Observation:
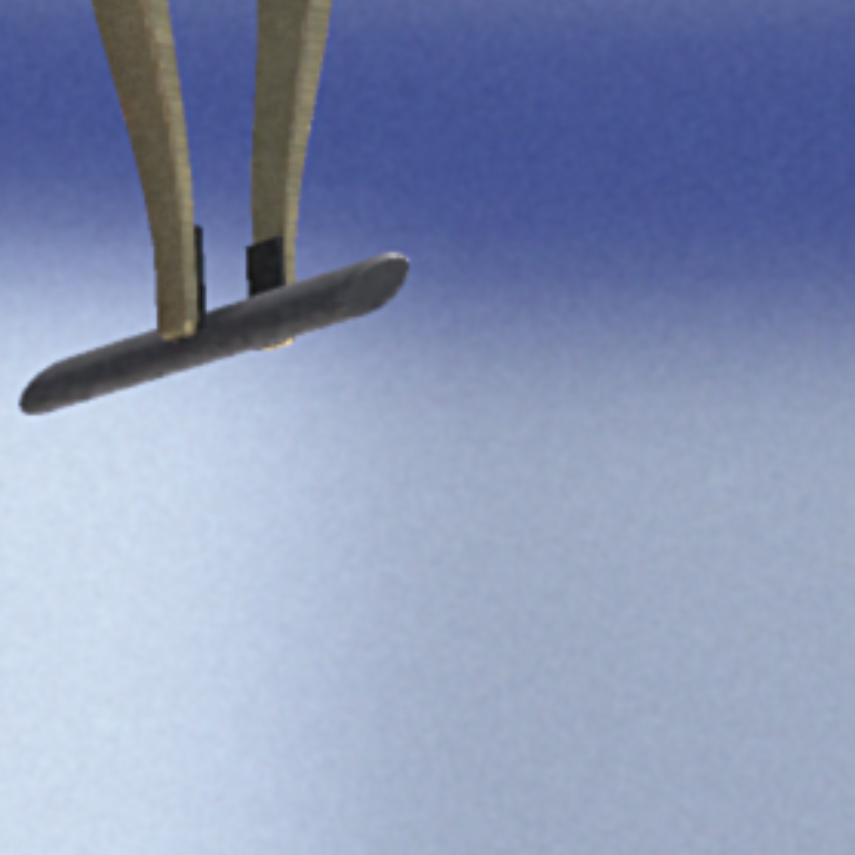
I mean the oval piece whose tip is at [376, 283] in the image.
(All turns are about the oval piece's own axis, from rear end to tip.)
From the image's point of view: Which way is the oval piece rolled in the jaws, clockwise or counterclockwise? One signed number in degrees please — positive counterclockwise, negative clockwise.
31
